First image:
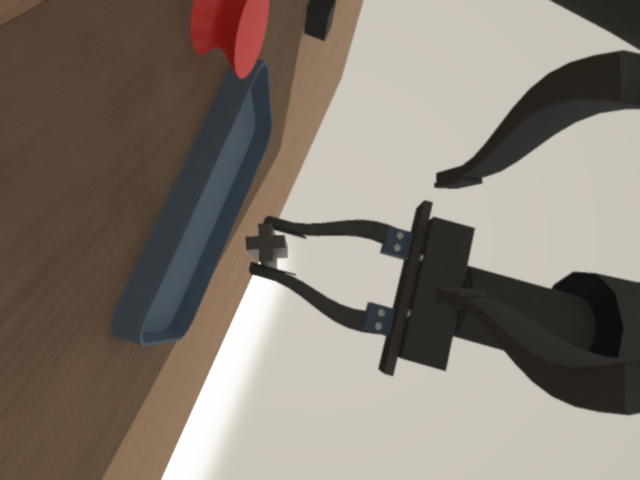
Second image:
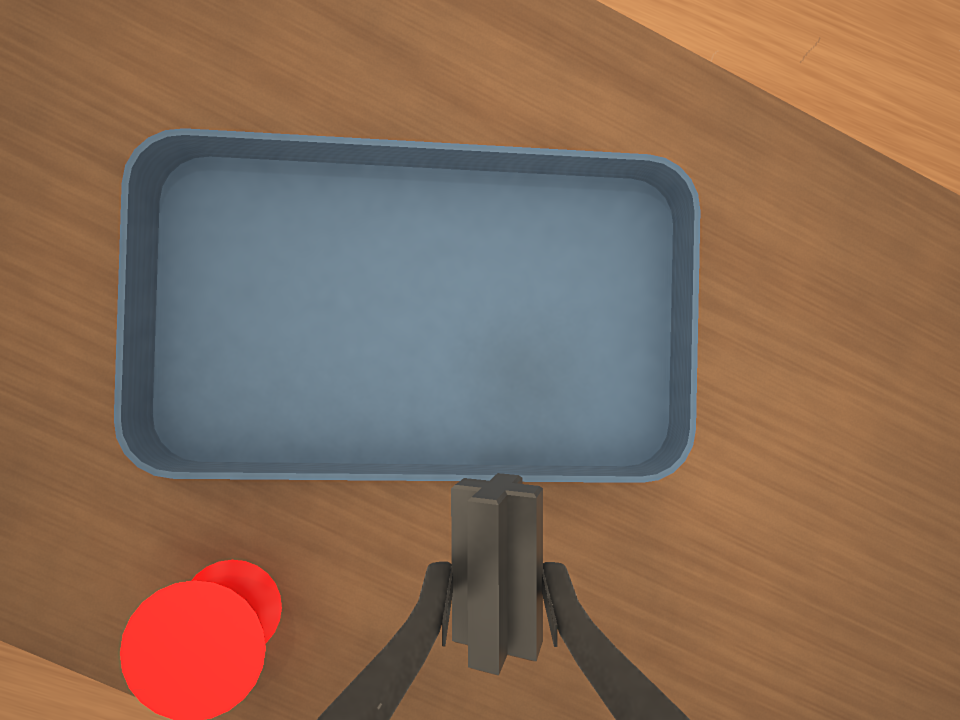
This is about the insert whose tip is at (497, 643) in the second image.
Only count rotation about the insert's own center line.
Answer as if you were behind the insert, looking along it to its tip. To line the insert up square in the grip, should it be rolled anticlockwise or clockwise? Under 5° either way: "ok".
anticlockwise
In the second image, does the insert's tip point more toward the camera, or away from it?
away
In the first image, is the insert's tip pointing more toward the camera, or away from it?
toward
